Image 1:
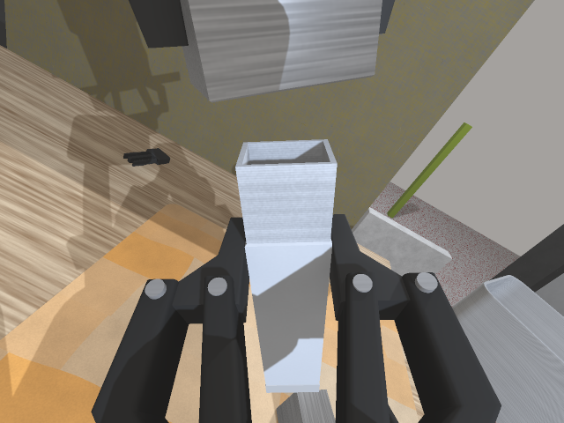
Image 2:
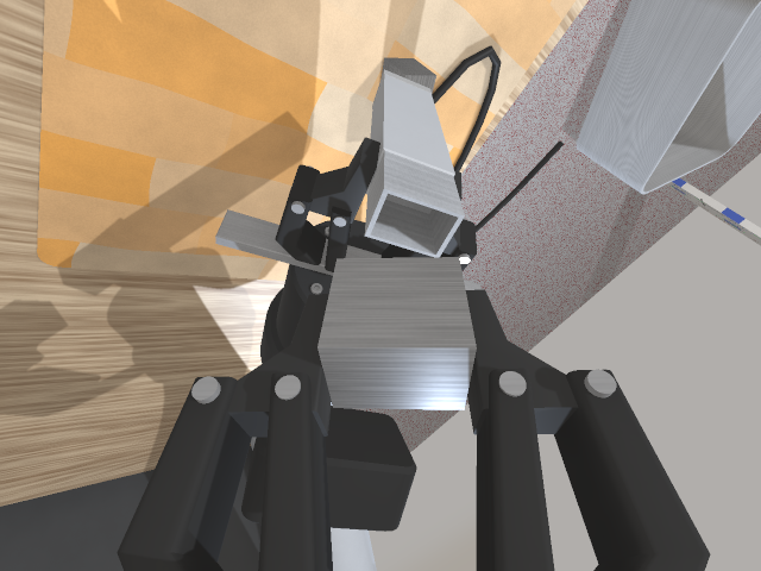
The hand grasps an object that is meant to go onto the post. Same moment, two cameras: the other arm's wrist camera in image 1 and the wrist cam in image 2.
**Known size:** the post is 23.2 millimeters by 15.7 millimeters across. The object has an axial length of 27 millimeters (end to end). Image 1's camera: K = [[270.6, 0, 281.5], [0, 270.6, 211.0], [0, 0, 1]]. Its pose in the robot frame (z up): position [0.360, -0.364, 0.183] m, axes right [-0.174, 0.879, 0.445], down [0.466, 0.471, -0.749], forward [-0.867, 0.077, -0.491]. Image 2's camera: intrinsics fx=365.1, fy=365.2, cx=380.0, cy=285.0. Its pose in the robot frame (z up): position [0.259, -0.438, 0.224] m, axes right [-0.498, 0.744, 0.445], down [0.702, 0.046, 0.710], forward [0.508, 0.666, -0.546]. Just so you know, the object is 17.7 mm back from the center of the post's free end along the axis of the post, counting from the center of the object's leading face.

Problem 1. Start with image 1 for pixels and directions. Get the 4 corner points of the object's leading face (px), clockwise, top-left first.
(191, 84), (315, 67), (374, 76), (210, 103)
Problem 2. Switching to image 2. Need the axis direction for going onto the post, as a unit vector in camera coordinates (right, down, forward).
[0.01, -0.68, 0.73]
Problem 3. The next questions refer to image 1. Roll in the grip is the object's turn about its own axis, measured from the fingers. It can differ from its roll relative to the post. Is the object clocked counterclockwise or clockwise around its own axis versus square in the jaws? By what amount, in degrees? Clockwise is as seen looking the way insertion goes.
0.0 deg
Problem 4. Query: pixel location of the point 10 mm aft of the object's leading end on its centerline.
(270, 16)
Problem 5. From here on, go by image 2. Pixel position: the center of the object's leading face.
(398, 290)
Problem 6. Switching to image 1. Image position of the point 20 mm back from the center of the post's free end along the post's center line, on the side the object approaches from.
(283, 61)
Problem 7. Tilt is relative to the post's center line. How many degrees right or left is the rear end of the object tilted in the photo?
2.2° left.
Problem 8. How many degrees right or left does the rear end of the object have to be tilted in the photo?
2.2° right.
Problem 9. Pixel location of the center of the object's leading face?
(275, 81)
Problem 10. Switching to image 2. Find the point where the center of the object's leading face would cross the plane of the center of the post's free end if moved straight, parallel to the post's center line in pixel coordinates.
(396, 247)
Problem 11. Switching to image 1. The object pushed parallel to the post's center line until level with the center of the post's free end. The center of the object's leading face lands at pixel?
(279, 166)
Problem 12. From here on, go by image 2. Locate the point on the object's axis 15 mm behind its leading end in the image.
(397, 335)
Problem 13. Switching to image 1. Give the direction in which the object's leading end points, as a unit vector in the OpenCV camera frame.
[0.07, 0.83, 0.56]
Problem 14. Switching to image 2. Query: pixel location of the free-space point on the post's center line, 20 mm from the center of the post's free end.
(418, 274)
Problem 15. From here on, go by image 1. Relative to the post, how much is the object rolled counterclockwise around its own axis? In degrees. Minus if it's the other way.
23.0
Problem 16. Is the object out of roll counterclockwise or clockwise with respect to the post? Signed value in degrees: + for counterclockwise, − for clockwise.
23.0
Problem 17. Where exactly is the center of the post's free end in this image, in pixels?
(285, 151)
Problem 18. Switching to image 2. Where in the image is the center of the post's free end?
(413, 226)
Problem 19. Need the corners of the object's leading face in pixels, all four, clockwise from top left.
(337, 257), (459, 256), (451, 318), (346, 318)
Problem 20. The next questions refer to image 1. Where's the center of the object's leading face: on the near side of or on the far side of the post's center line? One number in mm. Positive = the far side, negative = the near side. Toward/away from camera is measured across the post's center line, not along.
-8.5
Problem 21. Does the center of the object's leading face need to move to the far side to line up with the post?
Yes
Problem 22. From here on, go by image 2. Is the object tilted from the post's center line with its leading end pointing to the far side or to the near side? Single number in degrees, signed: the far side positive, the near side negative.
1.6
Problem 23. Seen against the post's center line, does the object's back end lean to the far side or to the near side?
Near side
